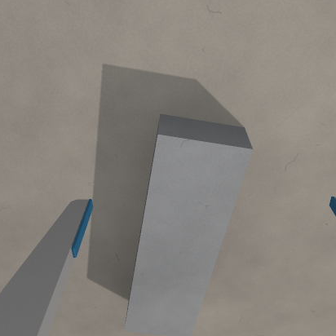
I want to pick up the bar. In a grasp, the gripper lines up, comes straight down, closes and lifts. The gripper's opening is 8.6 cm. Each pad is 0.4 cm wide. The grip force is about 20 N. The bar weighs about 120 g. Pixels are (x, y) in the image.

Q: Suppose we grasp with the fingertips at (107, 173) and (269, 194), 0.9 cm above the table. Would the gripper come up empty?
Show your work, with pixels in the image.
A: Way in: clear.
The fingers overlap it by 1.2 cm from their tips.
Width at the pads: 4.2 cm
Once gripped, the pads press on it head-on.
Weight: about 120 g
Center of mass: (177, 241), 4.1 cm horizontally from the middle of where it's gripped
The pads can hold that.
Answer: No
